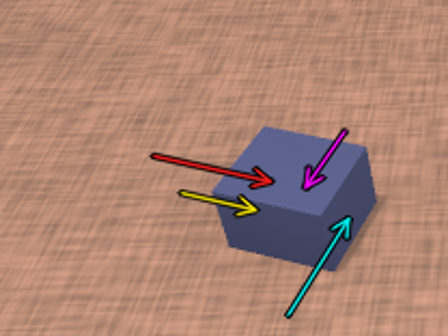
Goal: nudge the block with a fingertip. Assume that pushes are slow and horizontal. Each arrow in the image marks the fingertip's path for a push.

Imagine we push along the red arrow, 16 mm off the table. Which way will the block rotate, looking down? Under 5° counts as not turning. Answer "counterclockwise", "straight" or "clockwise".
straight
